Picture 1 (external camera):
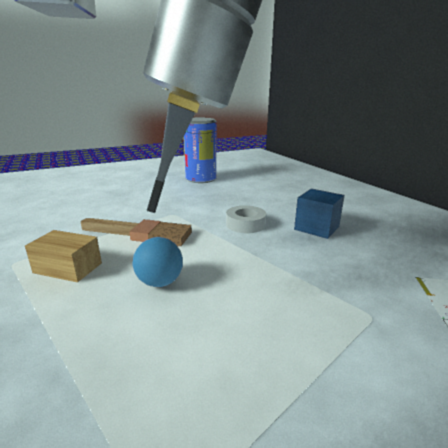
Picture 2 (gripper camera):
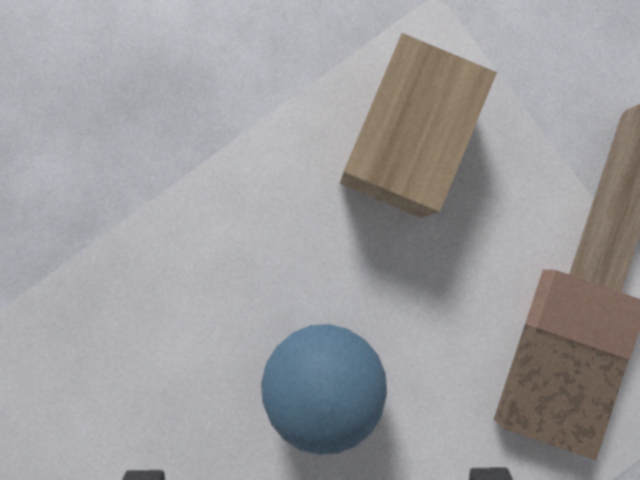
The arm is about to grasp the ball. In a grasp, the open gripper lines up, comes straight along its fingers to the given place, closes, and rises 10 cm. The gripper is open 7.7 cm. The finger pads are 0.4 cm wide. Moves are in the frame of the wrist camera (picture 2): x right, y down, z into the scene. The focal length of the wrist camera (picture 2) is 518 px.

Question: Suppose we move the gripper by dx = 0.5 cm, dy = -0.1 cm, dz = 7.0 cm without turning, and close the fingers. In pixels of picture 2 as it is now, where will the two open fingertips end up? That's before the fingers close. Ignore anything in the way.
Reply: (231, 393) and (429, 392)

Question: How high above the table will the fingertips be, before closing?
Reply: 3.0 cm

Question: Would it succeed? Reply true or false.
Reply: true
